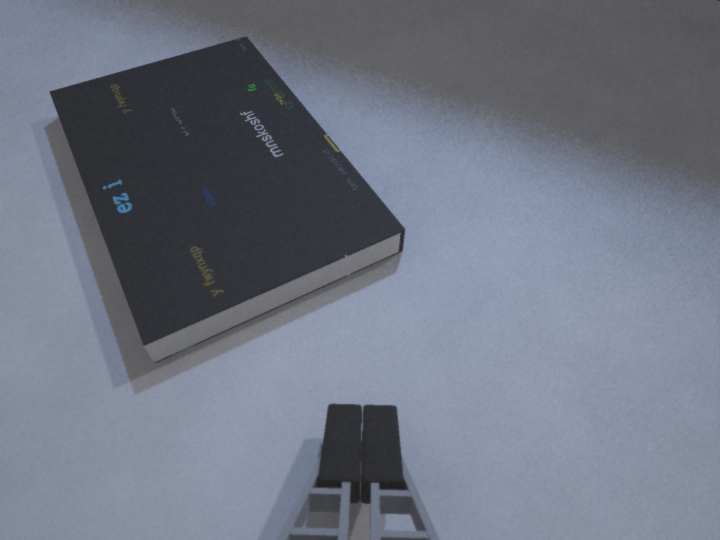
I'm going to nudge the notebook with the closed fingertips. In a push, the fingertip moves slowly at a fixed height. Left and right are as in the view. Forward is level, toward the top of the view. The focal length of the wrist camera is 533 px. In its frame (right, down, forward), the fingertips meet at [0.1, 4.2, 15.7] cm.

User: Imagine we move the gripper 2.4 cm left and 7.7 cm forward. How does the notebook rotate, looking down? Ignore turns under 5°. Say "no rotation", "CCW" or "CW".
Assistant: CCW

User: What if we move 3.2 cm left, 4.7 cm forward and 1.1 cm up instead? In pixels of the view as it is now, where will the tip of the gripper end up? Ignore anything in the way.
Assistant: [265, 264]

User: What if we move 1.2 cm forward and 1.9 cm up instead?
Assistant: [362, 348]

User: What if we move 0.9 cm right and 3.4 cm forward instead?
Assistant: [389, 316]

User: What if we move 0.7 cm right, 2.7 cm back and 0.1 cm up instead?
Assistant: [389, 511]
